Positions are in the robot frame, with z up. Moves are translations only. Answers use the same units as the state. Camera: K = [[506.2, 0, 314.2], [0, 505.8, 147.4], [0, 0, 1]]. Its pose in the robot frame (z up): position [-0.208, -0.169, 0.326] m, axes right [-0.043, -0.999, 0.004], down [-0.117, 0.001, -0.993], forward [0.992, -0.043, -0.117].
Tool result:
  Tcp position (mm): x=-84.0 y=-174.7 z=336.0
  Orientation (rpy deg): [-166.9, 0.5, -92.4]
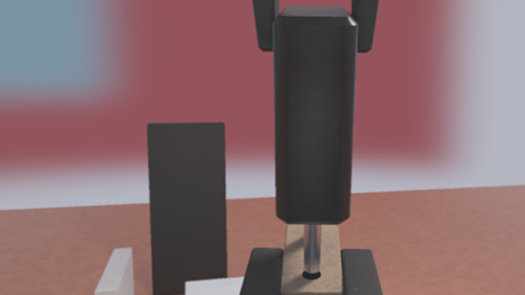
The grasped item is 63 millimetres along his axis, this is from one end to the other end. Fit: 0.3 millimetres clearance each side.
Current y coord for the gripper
-174.7
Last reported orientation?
[-166.9, 0.5, -92.4]
